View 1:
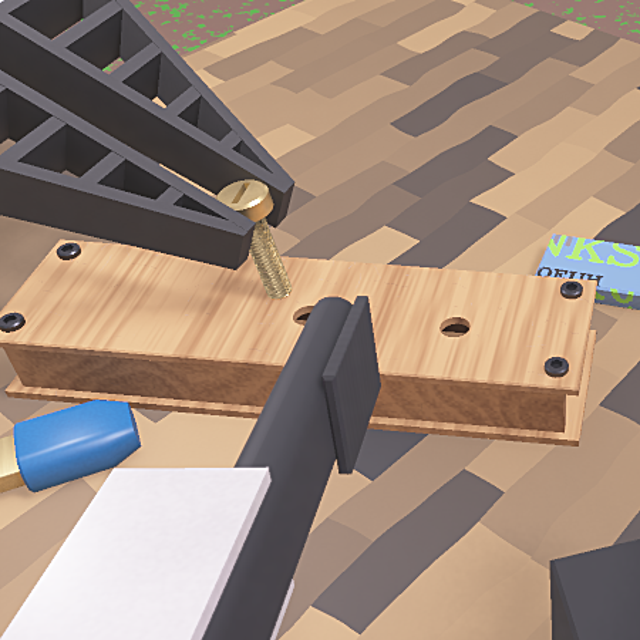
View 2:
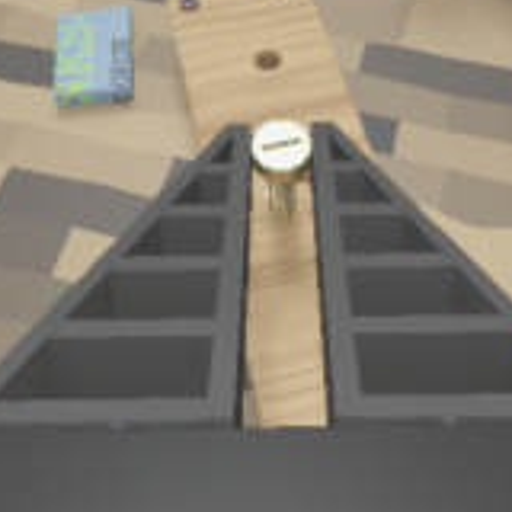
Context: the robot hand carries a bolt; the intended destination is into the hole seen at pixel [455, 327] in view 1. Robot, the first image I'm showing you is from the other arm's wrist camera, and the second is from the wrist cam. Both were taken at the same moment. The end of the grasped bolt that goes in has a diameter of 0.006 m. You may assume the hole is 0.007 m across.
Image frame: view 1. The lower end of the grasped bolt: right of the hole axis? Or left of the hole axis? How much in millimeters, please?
Left, 37.4 mm
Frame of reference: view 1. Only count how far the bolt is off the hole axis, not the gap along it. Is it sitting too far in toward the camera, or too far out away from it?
Too far out away from it
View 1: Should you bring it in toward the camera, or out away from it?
In toward the camera
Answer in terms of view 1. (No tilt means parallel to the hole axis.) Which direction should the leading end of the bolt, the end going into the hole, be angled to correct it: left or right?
left
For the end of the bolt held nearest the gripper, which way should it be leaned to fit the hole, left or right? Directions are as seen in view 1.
right
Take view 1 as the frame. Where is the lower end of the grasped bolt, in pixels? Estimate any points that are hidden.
x=280, y=292
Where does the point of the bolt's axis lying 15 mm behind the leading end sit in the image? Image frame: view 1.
x=259, y=241
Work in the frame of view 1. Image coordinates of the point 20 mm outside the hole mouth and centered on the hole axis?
x=447, y=257
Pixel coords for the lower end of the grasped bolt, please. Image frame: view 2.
x=282, y=210
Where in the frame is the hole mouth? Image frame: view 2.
x=267, y=60
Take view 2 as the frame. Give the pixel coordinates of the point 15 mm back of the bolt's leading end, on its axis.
x=281, y=177
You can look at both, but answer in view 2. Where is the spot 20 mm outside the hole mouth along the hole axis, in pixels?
x=262, y=0
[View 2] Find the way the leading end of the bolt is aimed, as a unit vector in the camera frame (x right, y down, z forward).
[0.00, 0.49, 0.87]
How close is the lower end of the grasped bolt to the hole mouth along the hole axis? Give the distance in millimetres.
0.4 mm
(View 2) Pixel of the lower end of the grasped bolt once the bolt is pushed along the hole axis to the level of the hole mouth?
x=282, y=211
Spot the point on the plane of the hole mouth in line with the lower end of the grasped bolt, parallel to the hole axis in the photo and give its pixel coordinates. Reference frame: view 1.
x=280, y=293
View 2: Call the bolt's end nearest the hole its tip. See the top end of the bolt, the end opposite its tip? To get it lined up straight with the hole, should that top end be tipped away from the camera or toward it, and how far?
Away from the camera, 5.7 degrees.
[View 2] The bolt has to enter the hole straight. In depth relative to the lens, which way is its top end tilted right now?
Toward the lens
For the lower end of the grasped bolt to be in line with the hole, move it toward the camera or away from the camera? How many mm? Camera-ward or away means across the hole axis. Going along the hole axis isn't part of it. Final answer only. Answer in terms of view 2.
Away, 43.7 mm
